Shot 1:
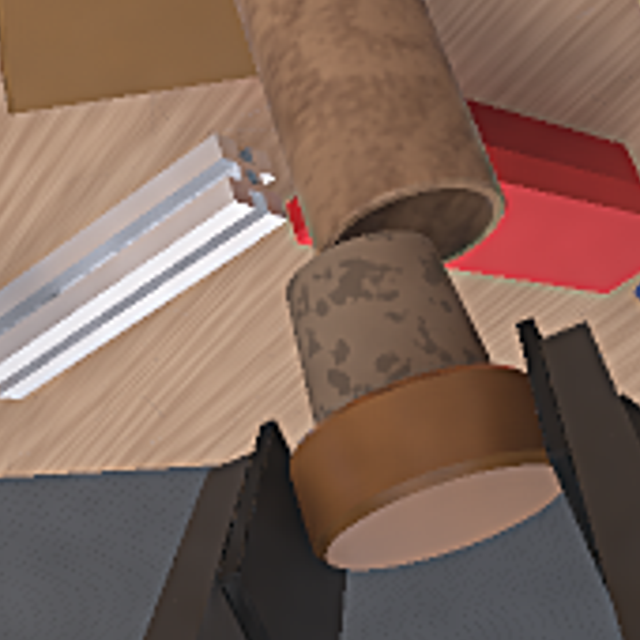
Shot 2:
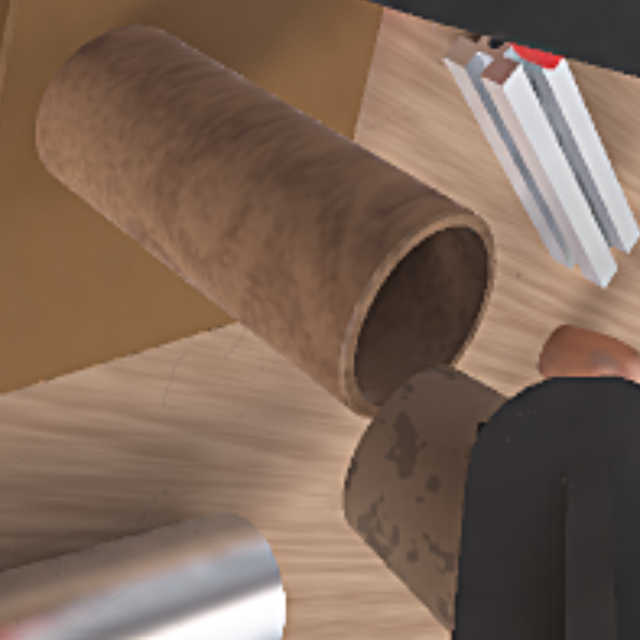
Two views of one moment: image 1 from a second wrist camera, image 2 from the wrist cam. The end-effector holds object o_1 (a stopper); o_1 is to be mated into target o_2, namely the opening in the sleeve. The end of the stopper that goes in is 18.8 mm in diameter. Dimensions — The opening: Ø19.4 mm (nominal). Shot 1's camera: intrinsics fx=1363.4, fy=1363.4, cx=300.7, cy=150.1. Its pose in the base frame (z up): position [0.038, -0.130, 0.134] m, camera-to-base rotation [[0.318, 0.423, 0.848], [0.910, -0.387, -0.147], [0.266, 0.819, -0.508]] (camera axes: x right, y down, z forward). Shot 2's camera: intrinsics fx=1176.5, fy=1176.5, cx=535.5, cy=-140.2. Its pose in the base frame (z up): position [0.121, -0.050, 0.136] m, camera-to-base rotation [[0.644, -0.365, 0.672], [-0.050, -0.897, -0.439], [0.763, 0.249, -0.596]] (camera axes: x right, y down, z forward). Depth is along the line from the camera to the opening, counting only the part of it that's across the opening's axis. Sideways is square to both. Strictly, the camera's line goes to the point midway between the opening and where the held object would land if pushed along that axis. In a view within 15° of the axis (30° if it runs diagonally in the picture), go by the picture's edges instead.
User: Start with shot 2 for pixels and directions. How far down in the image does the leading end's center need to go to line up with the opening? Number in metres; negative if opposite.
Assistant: -0.011
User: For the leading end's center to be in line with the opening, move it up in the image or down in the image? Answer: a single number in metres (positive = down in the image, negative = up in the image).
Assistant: -0.011
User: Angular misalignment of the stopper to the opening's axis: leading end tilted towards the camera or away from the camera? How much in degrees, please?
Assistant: 1° away
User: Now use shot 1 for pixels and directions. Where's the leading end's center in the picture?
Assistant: (361, 273)
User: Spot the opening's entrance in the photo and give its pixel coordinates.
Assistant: (412, 235)
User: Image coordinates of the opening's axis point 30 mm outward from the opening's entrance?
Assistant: (503, 485)
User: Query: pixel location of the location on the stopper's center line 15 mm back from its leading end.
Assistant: (406, 401)
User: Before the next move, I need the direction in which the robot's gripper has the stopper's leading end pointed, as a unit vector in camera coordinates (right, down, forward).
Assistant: [-0.28, -0.81, 0.51]
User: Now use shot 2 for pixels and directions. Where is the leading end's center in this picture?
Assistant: (408, 448)
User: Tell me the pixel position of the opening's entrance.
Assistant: (425, 315)
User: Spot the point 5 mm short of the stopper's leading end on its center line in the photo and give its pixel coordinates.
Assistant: (445, 477)
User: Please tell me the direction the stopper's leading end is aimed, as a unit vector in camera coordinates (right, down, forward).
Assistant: [-0.76, -0.24, 0.60]
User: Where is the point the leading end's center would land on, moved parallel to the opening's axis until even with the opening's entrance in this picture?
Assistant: (364, 414)
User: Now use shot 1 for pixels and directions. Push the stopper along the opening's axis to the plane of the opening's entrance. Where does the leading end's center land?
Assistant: (344, 223)
